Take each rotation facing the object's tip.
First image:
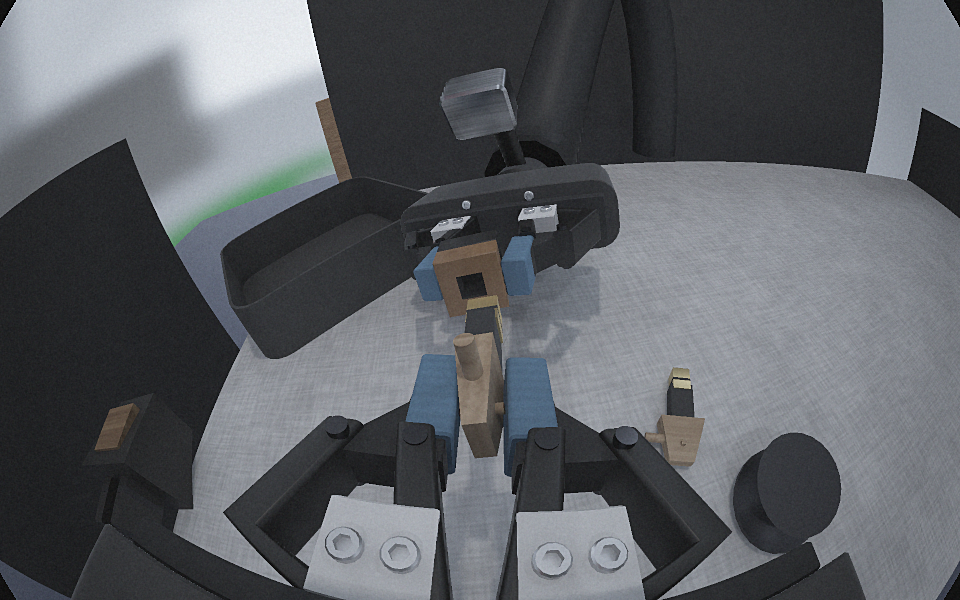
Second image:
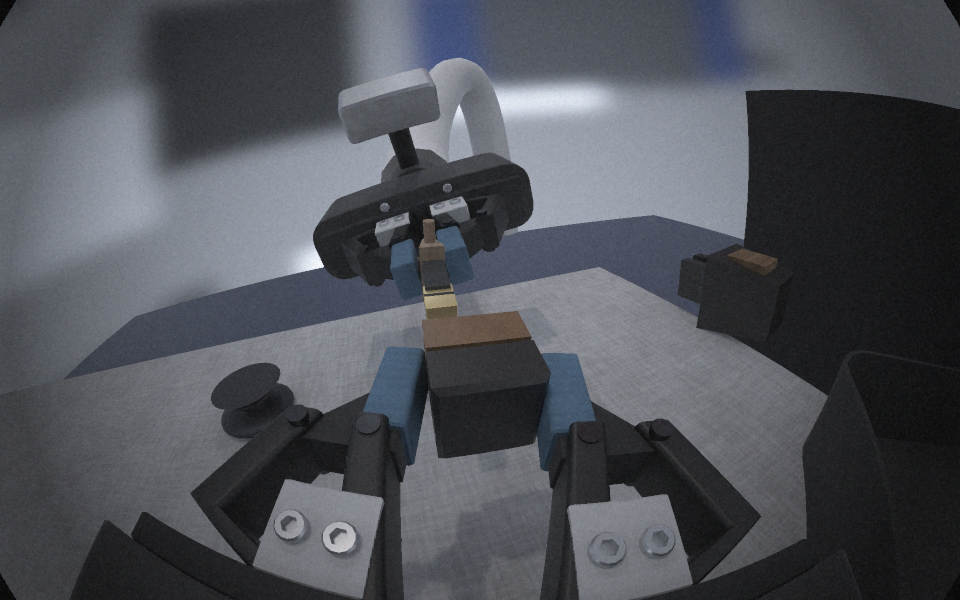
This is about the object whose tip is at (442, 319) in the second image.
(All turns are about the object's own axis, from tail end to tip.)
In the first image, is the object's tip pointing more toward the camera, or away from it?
away
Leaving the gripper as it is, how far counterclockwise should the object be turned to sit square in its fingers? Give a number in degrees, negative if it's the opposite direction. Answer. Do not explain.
13.1
